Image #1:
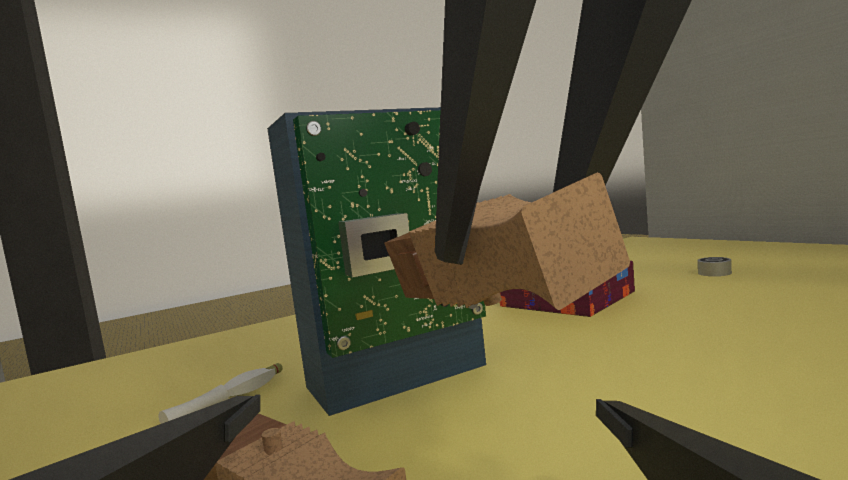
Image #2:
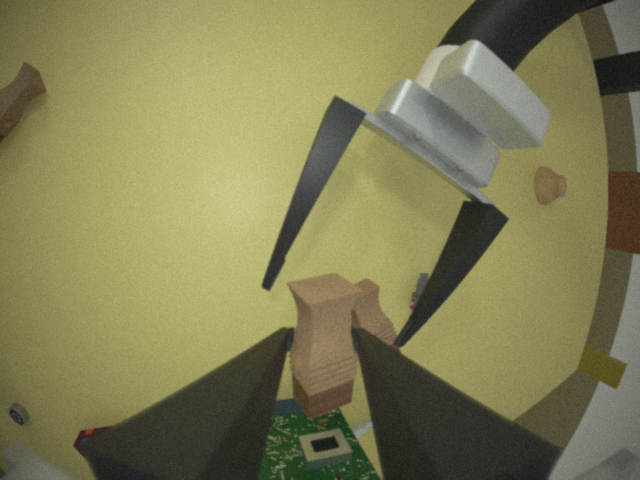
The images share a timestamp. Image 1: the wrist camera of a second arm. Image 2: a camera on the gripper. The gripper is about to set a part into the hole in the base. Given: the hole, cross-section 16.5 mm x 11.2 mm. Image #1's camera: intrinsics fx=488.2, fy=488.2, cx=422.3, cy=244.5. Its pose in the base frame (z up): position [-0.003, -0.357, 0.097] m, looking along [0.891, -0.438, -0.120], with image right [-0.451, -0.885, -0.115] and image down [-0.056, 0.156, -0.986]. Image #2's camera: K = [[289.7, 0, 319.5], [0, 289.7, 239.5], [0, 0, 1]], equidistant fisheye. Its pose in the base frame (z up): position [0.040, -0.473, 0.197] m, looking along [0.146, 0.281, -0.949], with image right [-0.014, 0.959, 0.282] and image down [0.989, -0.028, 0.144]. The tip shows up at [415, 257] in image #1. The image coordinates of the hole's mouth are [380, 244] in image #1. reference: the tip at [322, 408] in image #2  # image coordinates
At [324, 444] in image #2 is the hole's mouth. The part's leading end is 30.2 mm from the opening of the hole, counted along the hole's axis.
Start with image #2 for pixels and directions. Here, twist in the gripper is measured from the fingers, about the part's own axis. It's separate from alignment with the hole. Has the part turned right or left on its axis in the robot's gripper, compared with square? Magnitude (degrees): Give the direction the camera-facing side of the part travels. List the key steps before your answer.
Across its tip, its midline runs from [310, 412] to [332, 404]
Square in the fingers, that would run from [309, 408] to [334, 408]
So it's rolled about 30° right
Final answer: Right, 30°

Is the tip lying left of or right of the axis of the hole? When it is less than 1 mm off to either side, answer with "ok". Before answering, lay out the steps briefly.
Tip at [322, 408], hole at [324, 444]
Gap along the axis ≈ 30.2 mm
Pushed straight in, it lands at [321, 441]
Its miss has a component of 3.2 px left
Scale that way ≈ 1.59 px/mm
Offset = 3.2 / 1.59 = 2.0 mm
Final answer: Left

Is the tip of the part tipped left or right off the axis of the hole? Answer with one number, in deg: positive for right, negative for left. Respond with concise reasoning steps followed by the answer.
Tip at [322, 408]
50 mm back along its center line: [322, 341]
If it were straight, that would be at [322, 334]
The difference has a component of 0.4 px right
At about 2.03 px/mm, that's 0.4 / 2.03 = 0.2 mm
Its rear end leans asin(0.2 / 50) = 0° that way
Final answer: 0

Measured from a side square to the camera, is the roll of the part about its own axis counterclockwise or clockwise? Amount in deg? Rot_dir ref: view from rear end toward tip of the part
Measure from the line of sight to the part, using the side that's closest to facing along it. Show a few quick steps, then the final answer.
Across its tip, its midline runs from [310, 412] to [332, 404]
Square to the camera, that would run from [309, 408] to [334, 408]
So it's rolled about 30° counterclockwise
Final answer: Counterclockwise, 30°

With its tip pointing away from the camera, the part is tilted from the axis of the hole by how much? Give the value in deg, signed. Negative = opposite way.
7

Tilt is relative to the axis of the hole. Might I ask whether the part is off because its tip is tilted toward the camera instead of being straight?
No

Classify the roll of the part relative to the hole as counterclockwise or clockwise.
Counterclockwise

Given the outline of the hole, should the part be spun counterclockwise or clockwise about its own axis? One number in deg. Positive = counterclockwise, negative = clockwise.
-12

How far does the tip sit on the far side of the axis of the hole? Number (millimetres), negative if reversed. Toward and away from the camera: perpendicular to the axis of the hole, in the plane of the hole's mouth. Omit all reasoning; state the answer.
2.7
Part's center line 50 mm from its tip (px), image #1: [498, 247]
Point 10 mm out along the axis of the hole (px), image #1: [389, 245]
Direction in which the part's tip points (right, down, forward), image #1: [-0.47, 0.07, 0.88]
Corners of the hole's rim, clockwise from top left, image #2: [309, 440], [334, 435], [340, 447], [314, 453]
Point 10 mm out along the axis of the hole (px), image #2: [325, 434]
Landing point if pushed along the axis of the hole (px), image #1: [383, 251]
